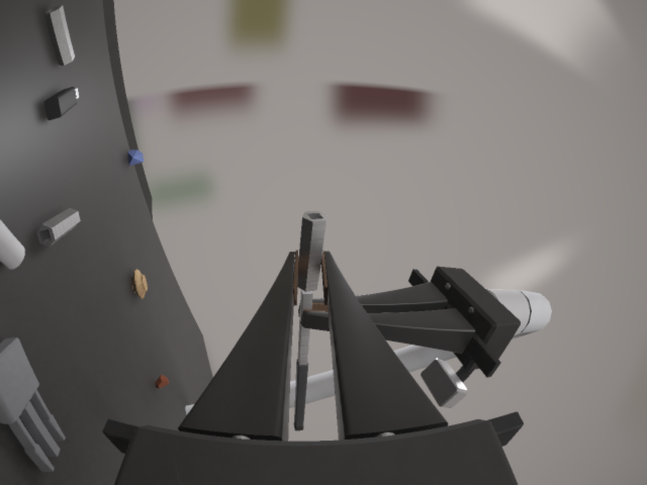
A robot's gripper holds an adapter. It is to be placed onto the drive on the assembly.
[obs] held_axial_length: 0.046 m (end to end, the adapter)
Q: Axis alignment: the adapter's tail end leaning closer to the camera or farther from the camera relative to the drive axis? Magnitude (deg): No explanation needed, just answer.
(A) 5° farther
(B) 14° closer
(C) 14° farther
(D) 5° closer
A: D
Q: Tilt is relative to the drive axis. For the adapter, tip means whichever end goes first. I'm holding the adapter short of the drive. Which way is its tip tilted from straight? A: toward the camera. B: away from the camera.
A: B
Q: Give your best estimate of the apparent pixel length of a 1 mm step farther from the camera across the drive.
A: 0.9
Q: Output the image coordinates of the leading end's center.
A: (307, 284)
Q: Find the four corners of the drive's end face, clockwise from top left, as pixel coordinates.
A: (300, 288), (311, 287), (313, 293), (302, 294)
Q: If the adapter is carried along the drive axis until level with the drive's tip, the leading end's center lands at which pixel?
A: (307, 291)
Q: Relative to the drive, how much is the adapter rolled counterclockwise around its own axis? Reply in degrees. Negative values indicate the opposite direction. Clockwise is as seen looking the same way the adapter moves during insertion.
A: 10
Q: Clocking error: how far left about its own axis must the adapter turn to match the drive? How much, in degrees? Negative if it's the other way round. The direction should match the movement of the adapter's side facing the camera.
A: 10
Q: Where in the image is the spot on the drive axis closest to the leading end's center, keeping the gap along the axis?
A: (307, 284)
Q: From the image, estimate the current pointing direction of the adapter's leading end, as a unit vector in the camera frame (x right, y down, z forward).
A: [-0.10, 0.87, 0.49]
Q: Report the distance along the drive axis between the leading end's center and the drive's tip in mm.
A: 4 mm
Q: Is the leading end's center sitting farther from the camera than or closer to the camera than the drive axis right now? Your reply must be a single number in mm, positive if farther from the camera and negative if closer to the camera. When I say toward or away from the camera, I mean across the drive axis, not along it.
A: 0
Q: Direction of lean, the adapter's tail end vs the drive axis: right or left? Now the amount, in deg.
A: right, 2°
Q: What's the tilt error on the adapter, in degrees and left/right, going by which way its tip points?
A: 2° left
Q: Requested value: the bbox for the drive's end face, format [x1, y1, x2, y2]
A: [300, 287, 313, 294]
